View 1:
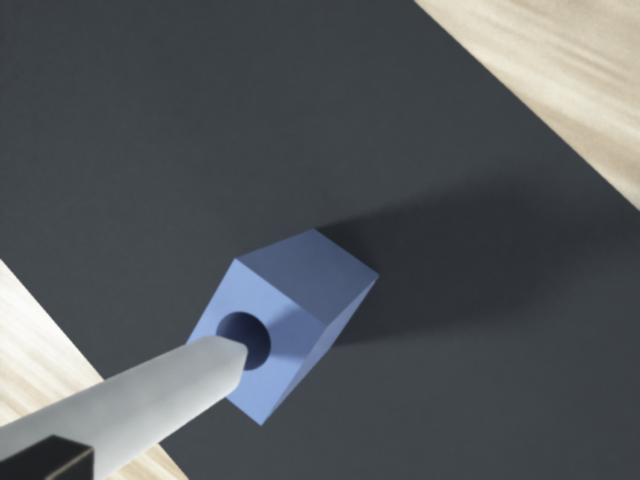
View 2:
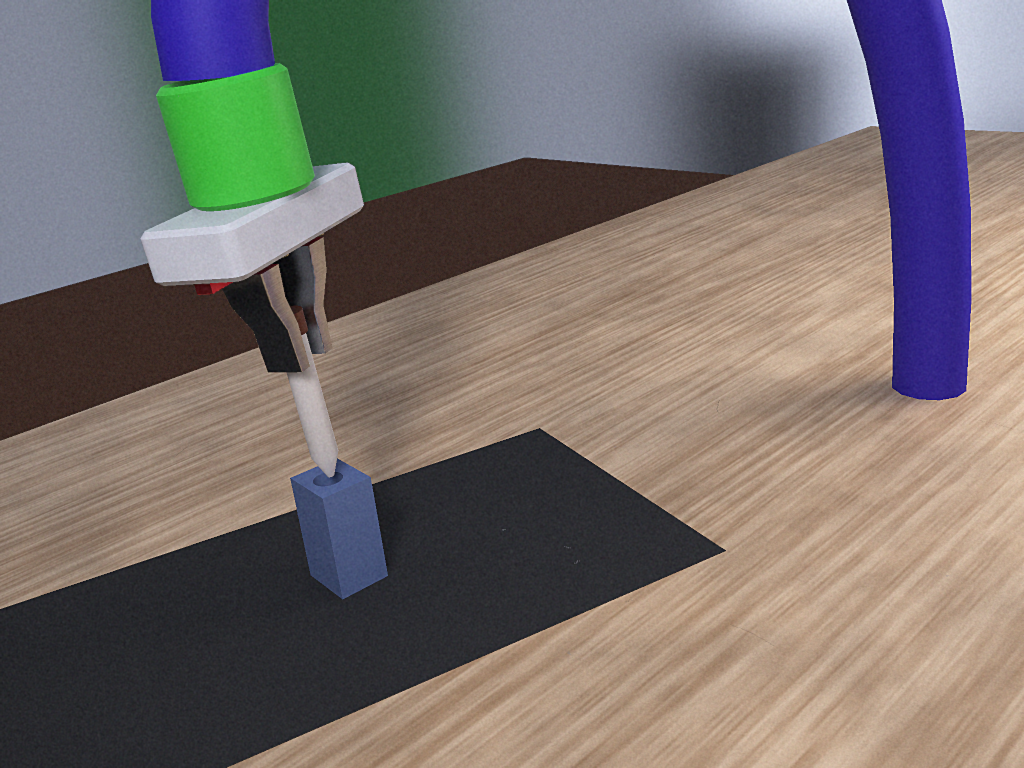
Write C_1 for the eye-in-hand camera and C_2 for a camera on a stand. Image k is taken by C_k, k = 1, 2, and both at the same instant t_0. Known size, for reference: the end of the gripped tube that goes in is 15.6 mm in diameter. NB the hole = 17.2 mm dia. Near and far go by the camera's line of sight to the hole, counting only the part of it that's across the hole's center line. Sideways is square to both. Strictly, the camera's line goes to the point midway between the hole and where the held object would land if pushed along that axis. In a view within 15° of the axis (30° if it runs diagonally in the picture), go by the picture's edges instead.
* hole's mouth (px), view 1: (242, 341)
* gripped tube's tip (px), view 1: (241, 350)
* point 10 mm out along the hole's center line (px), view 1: (225, 353)
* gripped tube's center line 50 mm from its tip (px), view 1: (112, 422)
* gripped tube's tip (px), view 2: (330, 475)
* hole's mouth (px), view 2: (327, 478)
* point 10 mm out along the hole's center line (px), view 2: (324, 463)
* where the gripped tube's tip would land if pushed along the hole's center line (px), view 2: (331, 478)
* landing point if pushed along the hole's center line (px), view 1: (244, 348)
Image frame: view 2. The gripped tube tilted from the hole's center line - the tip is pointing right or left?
right
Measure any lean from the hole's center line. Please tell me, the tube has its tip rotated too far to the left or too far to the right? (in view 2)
Too far to the right.
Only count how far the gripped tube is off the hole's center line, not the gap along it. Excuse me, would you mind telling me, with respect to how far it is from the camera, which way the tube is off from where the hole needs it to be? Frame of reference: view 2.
Too near the camera
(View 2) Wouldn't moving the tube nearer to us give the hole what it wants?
No
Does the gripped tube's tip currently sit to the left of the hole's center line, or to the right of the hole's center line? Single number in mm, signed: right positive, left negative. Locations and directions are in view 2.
1.9
